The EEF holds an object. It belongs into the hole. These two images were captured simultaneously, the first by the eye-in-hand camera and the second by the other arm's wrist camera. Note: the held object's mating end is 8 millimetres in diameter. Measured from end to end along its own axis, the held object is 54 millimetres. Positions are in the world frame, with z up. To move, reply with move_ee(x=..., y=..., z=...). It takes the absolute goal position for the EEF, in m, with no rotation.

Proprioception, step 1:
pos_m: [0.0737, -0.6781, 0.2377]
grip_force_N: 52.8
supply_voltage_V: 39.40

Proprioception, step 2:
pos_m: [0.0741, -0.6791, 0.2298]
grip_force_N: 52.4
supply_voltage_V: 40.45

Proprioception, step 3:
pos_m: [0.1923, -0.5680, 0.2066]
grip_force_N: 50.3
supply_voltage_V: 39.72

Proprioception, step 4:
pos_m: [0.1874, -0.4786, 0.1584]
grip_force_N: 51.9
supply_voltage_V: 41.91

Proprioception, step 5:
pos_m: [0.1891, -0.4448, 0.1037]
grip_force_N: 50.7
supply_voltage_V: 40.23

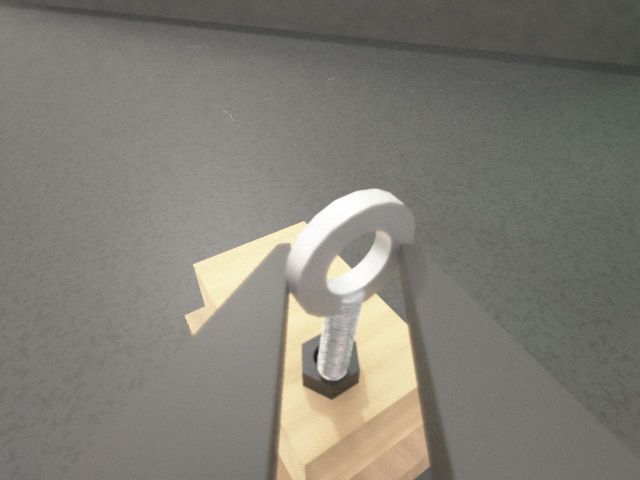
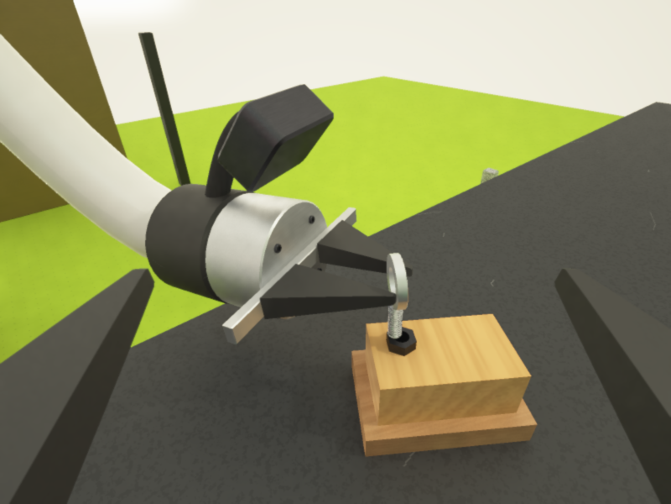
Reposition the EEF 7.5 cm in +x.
move_ee(x=0.2641, y=-0.4448, z=0.1037)
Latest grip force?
50.7 N
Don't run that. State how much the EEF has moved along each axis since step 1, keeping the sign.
[0.1154, 0.2333, -0.1340]
